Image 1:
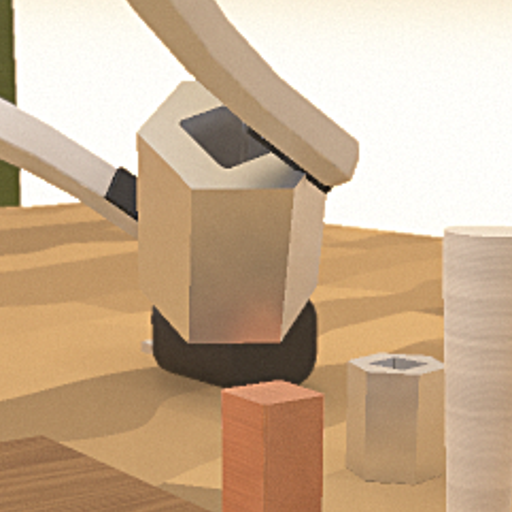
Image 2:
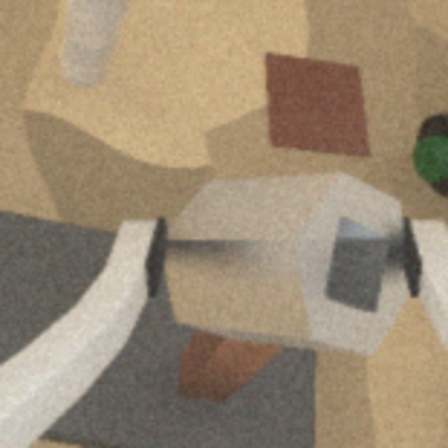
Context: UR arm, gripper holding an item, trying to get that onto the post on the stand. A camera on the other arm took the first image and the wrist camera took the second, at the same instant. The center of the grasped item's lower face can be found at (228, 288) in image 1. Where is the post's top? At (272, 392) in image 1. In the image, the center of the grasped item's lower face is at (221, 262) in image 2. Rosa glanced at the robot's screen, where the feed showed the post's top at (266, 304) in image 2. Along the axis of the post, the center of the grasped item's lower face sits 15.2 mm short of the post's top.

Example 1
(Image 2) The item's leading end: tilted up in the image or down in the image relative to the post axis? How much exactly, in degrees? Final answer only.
18° up
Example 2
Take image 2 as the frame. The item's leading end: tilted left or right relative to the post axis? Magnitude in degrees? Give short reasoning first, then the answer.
Leading end at (221, 262)
30 mm back along its center line: (346, 266)
If it were straight, that would be at (271, 186)
The difference has a component of 86.7 px right
At about 6.11 px/mm, that's 86.7 / 6.11 = 14.2 mm
Its rear end leans asin(14.2 / 30) = 28° that way, so its leading end points left
Answer: 28° left
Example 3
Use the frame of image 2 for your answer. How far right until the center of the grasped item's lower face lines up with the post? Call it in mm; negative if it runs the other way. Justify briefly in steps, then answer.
Leading end at (221, 262), post at (266, 304)
Gap along the axis ≈ 15.2 mm
Pushed straight on, it lands at (202, 291)
Its miss has a component of 65.4 px left
Scale that way ≈ 4.86 px/mm
Offset = 65.4 / 4.86 = 13.5 mm
Answer: +13.5
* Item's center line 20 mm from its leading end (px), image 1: (233, 196)
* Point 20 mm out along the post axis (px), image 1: (273, 271)
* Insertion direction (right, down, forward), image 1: [-0.03, 0.96, 0.28]
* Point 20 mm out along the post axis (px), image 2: (299, 266)
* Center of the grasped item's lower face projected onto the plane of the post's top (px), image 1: (228, 376)
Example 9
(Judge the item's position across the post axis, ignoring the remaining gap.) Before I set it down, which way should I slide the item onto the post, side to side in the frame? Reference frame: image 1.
Right
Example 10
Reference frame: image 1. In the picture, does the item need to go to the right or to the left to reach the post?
It needs to go to the right.
